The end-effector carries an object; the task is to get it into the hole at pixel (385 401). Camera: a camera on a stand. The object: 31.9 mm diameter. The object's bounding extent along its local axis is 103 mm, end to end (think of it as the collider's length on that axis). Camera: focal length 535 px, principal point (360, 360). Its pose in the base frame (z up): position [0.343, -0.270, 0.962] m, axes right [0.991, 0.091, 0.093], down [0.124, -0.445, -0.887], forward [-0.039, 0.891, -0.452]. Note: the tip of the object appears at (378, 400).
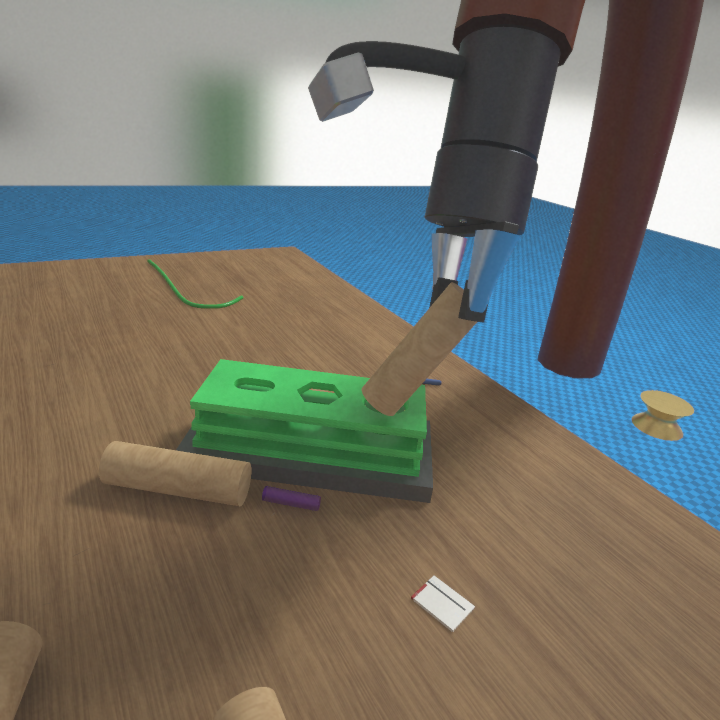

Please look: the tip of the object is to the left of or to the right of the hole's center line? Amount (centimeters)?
0.56 cm left

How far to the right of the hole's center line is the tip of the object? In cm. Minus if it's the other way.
-0.56

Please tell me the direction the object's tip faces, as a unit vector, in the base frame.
[-0.52, -0.08, -0.85]

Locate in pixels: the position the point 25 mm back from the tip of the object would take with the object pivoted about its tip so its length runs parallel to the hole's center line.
(382, 371)

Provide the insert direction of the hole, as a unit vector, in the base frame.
[0.00, 0.00, -1.00]

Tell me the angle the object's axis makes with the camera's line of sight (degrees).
68

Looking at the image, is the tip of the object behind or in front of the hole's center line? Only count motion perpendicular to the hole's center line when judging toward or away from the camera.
In front

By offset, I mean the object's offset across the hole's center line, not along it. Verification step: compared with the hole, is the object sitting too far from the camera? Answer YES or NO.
NO

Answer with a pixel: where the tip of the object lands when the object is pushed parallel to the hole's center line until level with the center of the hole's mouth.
(376, 416)

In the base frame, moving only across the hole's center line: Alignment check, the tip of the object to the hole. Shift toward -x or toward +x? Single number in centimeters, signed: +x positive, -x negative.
0.59

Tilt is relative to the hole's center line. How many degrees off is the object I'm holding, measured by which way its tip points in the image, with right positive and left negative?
-31°

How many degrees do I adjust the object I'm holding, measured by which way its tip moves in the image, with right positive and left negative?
31°

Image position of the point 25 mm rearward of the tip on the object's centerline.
(399, 377)

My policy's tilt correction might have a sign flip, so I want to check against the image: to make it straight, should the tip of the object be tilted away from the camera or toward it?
The tip should be tilted away from the camera.

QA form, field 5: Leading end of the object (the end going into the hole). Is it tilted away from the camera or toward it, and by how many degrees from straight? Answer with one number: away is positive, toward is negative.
-6°

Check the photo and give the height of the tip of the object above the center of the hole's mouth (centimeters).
1.44
